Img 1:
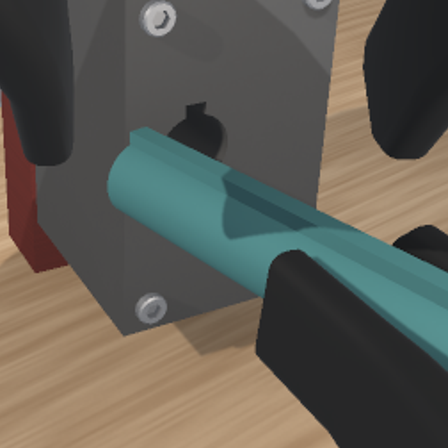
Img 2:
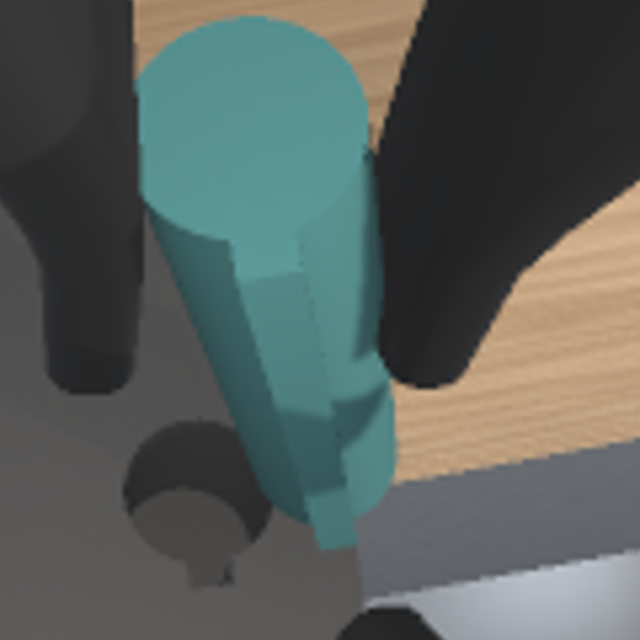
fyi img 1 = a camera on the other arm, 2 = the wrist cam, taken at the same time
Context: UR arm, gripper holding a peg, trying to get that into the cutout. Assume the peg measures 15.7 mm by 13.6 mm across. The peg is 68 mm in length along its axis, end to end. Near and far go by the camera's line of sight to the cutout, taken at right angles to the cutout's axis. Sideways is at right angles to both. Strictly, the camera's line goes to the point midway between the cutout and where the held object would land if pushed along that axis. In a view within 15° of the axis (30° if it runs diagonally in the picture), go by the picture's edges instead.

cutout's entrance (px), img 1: (194, 150)
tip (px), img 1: (138, 176)
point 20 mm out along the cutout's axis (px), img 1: (256, 201)
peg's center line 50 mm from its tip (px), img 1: (375, 308)
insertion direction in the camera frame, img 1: [-0.38, -0.40, 0.84]
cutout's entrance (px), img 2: (199, 491)
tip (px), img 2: (324, 454)
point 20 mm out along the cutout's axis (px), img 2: (216, 417)
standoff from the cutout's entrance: 1.6 mm
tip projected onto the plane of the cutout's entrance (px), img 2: (322, 460)
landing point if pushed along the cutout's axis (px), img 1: (134, 172)
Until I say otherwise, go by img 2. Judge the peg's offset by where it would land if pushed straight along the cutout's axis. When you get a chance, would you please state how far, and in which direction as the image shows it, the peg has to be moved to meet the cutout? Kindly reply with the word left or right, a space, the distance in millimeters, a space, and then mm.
left 10.0 mm
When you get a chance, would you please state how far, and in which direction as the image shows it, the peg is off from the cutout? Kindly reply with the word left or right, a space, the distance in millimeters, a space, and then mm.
right 10.0 mm
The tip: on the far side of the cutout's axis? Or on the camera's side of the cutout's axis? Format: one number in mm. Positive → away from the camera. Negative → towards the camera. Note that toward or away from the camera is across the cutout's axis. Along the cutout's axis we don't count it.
6.8
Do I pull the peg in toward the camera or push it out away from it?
Pull it in toward the camera, 6.8 mm.
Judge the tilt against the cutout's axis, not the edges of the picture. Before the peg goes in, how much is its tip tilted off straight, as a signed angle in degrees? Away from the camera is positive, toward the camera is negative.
+7°
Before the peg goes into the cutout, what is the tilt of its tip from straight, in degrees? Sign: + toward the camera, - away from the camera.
-7°
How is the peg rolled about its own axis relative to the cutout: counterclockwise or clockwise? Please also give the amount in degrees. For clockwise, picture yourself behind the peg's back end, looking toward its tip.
0 deg
